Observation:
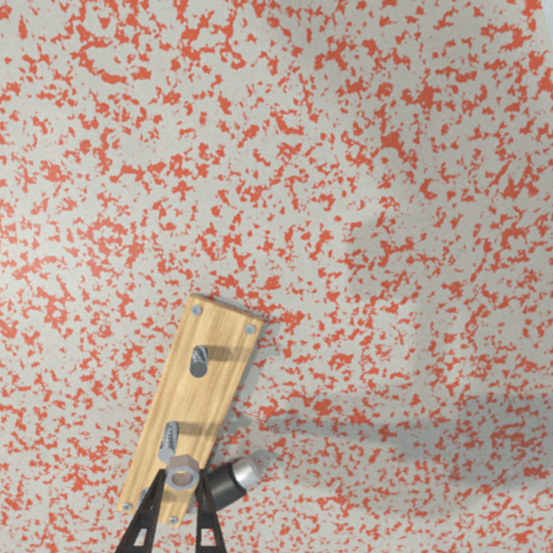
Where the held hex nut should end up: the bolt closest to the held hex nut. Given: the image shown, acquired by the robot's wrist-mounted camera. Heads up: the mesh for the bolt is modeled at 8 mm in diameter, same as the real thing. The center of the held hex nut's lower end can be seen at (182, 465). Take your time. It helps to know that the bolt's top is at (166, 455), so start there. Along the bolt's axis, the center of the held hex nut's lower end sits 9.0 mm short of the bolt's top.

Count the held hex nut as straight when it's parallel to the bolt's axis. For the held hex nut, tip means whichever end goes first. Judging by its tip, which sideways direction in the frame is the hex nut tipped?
Left

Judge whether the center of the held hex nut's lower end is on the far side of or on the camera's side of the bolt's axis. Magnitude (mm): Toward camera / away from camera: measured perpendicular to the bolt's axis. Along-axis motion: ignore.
Camera's side, 3 mm

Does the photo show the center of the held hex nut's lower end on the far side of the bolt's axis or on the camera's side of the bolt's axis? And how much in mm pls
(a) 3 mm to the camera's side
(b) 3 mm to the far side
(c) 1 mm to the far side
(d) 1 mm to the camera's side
a

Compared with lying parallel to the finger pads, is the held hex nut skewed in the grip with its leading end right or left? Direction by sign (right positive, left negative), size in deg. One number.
-5

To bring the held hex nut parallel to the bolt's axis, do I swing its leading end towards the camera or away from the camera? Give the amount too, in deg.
Away, 10 deg

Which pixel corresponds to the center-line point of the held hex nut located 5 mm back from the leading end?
(182, 475)

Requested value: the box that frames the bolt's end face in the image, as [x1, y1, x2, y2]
[157, 448, 174, 463]

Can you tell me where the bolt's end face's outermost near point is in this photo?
(167, 448)

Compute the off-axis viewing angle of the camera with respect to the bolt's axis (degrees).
35 deg

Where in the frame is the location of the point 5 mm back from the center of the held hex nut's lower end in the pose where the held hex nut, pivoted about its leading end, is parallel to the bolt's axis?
(180, 473)

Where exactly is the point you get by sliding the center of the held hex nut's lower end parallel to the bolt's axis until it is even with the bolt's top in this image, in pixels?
(183, 453)

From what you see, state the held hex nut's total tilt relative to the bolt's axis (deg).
13 deg
